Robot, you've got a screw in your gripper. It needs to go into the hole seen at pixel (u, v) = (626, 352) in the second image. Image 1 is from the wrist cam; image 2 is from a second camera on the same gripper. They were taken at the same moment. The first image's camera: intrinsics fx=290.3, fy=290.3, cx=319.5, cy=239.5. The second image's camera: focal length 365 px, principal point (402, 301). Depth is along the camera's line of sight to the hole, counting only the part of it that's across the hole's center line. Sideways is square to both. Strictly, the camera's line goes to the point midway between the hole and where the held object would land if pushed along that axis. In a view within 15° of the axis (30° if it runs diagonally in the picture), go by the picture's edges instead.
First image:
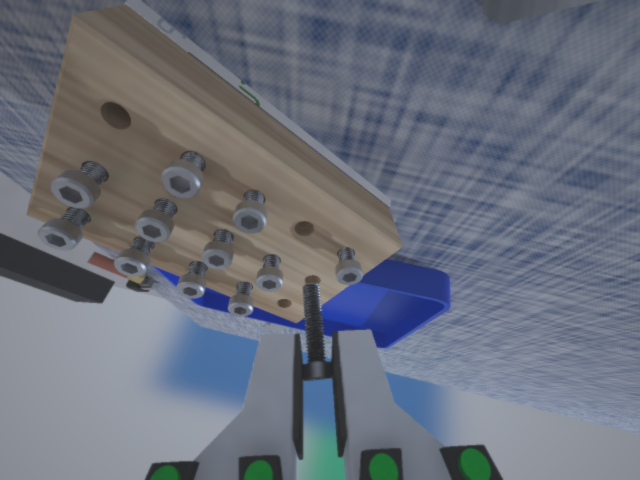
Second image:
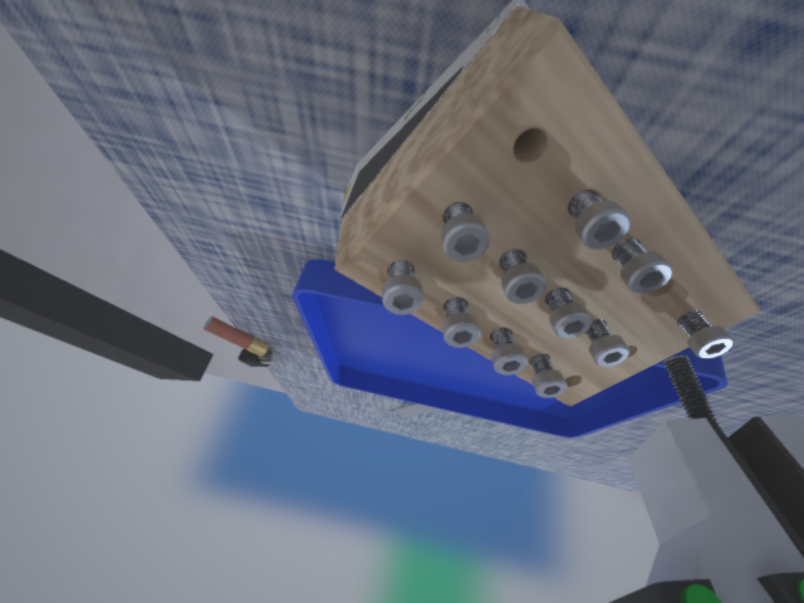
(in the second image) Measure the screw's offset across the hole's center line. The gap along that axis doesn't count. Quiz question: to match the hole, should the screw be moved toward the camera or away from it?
Away from it
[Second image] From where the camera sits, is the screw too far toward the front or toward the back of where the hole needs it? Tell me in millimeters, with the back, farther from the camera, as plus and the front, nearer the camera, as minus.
-9.9 mm
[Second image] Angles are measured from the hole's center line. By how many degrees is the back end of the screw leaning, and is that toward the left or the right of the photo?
11°, toward the left.
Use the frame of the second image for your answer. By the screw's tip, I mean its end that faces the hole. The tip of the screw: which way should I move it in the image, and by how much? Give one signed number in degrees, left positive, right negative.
11°
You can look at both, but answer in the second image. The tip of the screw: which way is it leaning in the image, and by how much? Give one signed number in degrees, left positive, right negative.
-11°
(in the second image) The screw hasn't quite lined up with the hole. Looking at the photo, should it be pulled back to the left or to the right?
It should be pulled back to the left.
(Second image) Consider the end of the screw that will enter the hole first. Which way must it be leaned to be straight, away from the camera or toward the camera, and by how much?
Away from the camera, 17°
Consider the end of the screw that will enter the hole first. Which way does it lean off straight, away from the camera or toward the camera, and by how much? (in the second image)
Toward the camera, 17°
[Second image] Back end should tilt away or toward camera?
toward
